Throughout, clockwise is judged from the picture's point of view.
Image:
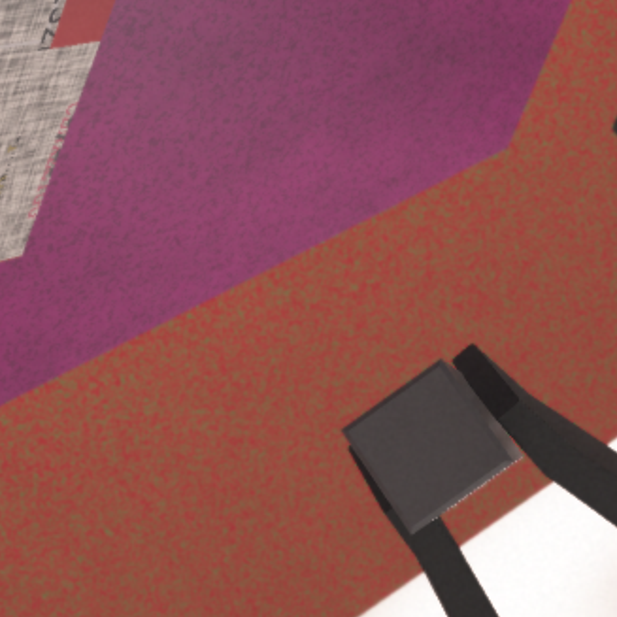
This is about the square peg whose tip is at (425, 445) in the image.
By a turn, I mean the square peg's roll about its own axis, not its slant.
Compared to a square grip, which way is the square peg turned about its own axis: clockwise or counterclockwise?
Clockwise
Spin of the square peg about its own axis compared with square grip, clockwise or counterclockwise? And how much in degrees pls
Clockwise, 4°
